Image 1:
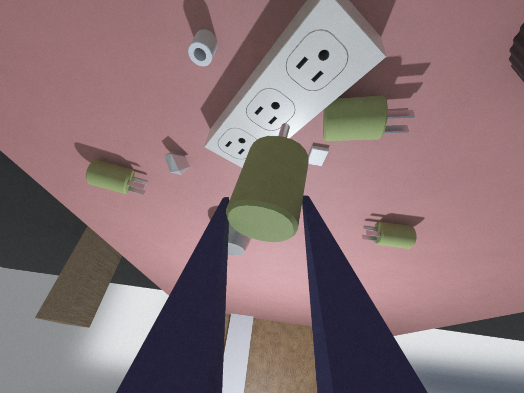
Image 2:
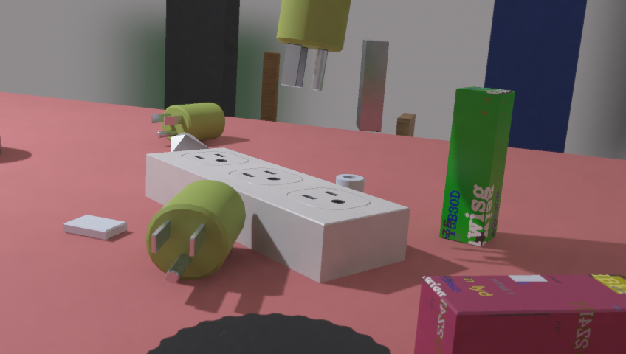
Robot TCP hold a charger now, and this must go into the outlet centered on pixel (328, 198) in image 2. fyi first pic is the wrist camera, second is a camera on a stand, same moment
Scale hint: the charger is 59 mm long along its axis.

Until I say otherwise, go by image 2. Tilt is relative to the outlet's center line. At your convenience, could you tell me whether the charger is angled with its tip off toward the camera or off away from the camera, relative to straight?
Toward
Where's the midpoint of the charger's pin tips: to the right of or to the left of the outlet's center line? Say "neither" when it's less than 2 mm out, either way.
Left
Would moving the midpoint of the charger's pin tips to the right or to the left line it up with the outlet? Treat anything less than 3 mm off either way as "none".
Right
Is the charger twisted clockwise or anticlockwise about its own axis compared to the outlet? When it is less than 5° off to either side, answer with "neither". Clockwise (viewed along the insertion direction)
Anticlockwise
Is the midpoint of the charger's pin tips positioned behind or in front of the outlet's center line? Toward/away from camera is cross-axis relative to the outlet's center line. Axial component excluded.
Behind
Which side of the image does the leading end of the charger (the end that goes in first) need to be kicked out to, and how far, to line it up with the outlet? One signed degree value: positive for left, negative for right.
-5.3°
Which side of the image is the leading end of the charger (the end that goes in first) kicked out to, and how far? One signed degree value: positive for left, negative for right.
5.3°
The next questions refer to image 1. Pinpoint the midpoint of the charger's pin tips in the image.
(284, 135)
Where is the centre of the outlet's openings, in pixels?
(316, 63)
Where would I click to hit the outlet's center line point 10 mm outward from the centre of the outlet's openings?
(316, 72)
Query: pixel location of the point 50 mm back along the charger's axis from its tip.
(265, 208)
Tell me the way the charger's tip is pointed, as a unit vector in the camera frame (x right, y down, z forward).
[0.22, -0.76, 0.60]
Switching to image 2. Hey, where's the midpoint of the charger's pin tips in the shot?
(303, 88)
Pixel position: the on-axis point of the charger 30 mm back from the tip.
(314, 18)
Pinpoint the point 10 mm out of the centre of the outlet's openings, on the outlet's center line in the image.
(330, 175)
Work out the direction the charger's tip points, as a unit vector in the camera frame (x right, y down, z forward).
[-0.16, 0.98, 0.13]
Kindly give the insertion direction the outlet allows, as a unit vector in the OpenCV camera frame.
[-0.07, 0.97, 0.22]
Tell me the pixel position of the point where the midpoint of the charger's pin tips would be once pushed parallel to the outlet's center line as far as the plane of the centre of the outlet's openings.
(296, 186)
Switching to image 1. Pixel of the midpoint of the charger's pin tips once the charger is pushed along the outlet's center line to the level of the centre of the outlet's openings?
(289, 88)
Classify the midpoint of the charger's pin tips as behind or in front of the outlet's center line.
Behind
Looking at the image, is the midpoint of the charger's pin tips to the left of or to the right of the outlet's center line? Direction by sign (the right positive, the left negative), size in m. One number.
-0.0151
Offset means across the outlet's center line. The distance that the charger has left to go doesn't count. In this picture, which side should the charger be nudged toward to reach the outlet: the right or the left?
It should be nudged toward the right.
